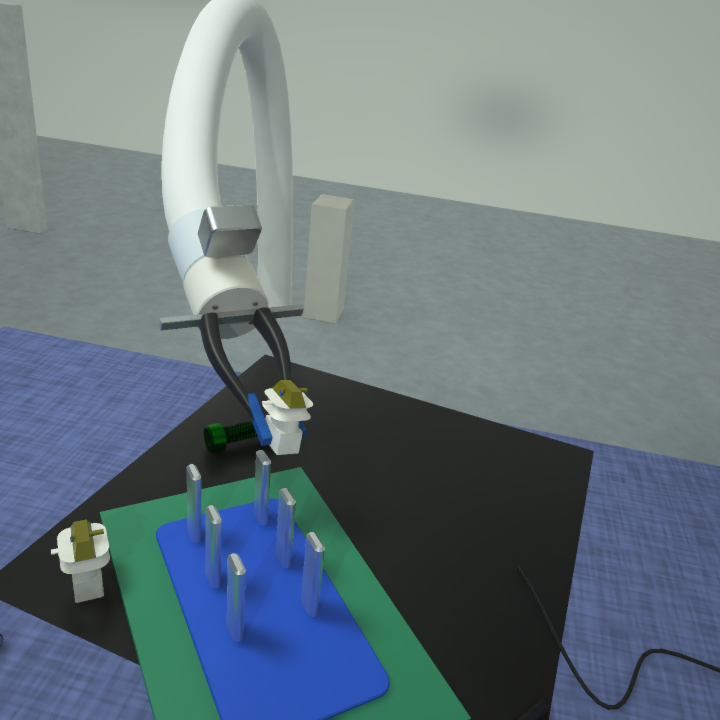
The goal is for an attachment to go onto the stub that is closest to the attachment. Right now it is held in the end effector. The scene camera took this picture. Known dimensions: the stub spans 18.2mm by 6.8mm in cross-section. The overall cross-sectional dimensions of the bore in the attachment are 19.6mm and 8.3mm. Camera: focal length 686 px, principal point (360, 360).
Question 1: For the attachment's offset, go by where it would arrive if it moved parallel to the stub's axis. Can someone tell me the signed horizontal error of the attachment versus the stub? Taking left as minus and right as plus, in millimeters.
+11.6 mm

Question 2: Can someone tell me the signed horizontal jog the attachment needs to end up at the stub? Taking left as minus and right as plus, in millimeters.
-11.6 mm

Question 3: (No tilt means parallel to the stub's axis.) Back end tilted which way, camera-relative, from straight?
Away from the camera.

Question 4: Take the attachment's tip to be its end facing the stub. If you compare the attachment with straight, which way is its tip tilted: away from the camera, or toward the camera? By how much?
Toward the camera, 8 degrees

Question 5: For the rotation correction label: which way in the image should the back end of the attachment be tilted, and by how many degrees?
Left, 6°

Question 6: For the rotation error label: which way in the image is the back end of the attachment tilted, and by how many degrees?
Right, 6°

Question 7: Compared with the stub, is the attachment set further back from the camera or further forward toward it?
Further back

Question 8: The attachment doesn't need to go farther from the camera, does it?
No, it doesn't.

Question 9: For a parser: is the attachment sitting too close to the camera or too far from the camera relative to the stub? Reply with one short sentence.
It is too far from the camera.
